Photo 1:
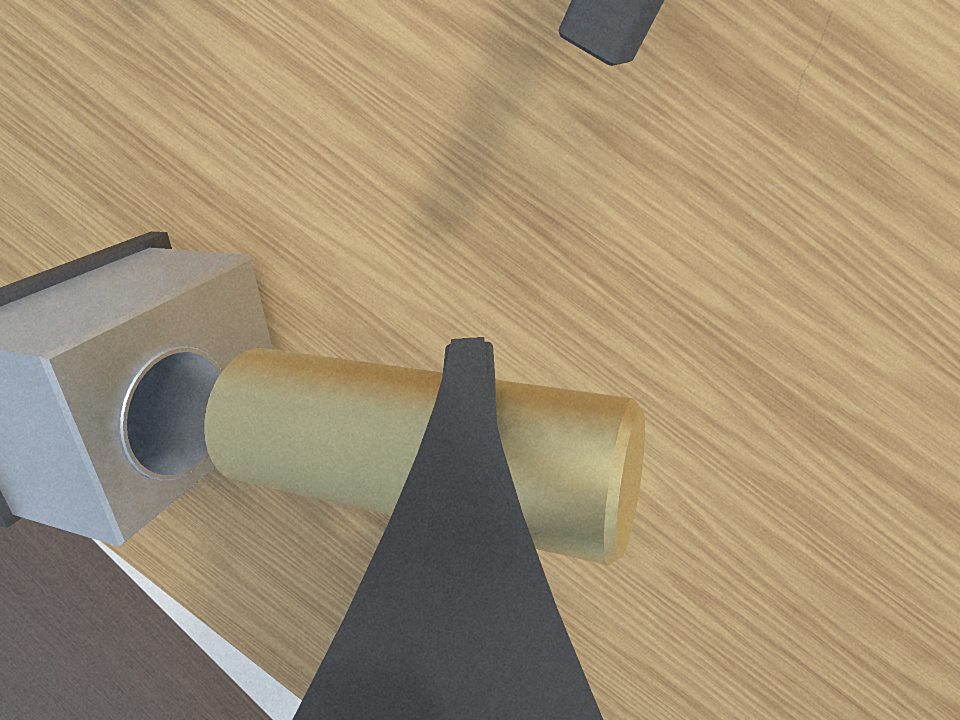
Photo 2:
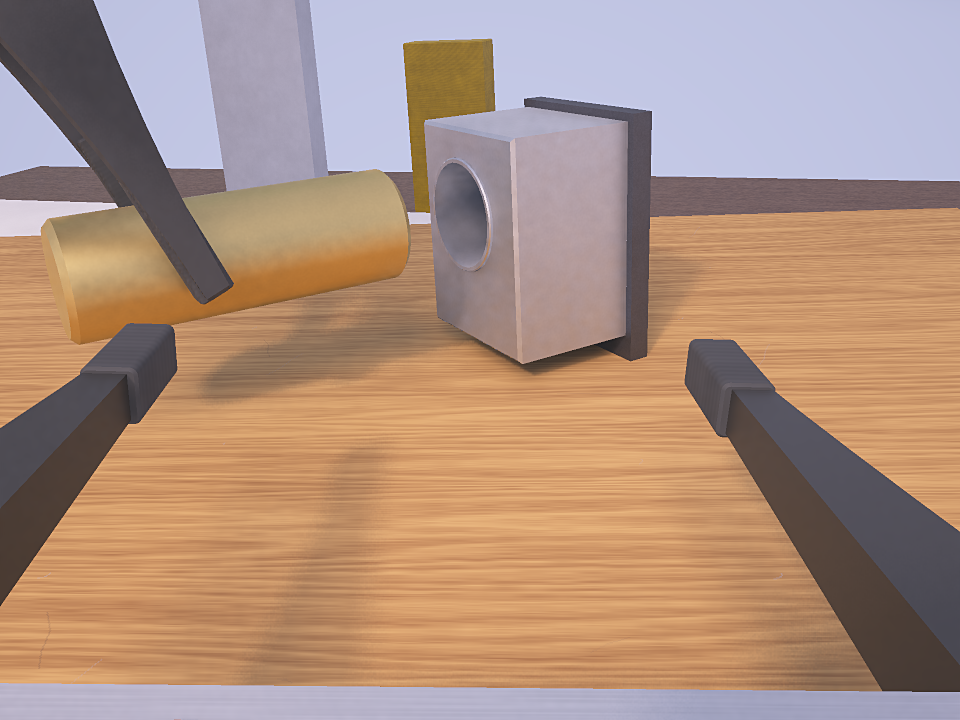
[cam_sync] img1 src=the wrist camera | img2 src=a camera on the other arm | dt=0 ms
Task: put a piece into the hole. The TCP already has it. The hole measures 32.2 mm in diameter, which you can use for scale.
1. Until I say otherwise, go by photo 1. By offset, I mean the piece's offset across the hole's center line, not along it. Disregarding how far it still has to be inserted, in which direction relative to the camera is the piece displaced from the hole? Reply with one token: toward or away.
toward

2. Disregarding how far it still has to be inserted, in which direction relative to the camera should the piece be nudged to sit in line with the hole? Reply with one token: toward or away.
away

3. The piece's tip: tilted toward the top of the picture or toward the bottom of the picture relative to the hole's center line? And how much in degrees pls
0 deg

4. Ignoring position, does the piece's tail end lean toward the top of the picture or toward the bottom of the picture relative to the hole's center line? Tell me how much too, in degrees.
0 deg

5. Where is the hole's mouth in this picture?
(180, 413)

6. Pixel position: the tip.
(249, 412)

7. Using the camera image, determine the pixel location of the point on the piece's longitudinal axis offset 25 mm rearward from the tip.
(338, 429)

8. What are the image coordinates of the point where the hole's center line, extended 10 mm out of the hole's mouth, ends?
(210, 419)

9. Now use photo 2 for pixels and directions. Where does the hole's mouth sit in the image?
(459, 215)

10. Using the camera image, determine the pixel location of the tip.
(388, 223)

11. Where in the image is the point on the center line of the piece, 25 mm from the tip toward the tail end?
(306, 238)

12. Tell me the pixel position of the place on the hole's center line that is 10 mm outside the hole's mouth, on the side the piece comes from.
(431, 221)

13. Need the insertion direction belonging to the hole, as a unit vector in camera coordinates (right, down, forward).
[0.86, -0.23, 0.46]

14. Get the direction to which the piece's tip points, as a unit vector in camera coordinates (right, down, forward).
[0.86, -0.23, 0.46]

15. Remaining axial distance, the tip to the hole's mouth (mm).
27.3 mm

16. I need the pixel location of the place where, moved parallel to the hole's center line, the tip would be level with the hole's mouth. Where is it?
(470, 208)

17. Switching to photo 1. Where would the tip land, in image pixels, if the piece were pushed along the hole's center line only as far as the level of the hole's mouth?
(162, 397)

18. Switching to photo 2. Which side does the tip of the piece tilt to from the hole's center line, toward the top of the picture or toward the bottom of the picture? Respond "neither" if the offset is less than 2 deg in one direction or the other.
neither

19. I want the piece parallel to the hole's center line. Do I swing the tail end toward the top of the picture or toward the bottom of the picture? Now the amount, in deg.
0 deg
